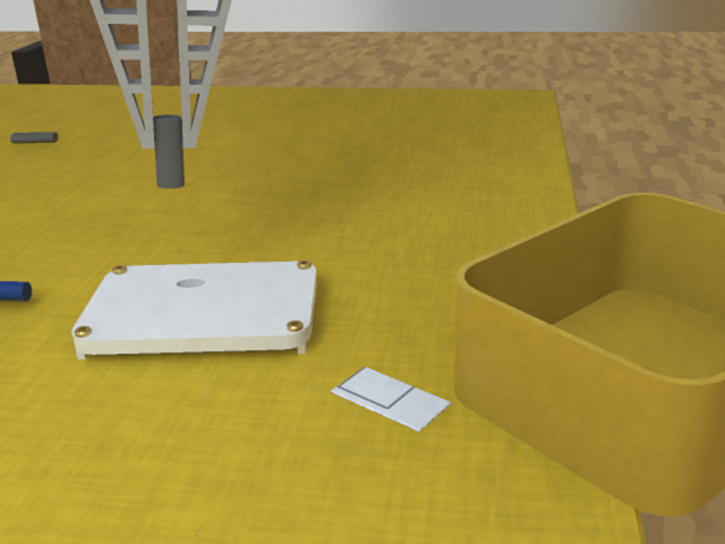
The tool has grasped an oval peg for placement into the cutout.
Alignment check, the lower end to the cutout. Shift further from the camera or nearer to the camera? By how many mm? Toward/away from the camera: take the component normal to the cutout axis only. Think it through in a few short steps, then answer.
Lower end at (170, 186), cutout at (190, 283)
Gap along the axis ≈ 40.5 mm
Pushed straight in, it lands at (183, 271)
Its miss has a component of 12.6 px further from the camera
Scale that way ≈ 1.0 px/mm
Offset = 12.6 / 1.0 = 12.6 mm
=> 12.6 mm nearer

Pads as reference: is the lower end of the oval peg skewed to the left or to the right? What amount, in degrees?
0°

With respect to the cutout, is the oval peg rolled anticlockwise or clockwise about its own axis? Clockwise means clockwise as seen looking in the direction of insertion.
anticlockwise
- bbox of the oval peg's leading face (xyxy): [157, 183, 184, 189]
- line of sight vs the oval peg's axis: 69°
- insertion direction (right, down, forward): [0.03, 0.89, 0.45]
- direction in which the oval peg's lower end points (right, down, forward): [-0.06, 0.89, 0.45]
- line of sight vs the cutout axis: 63°
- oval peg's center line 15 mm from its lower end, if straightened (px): (165, 152)
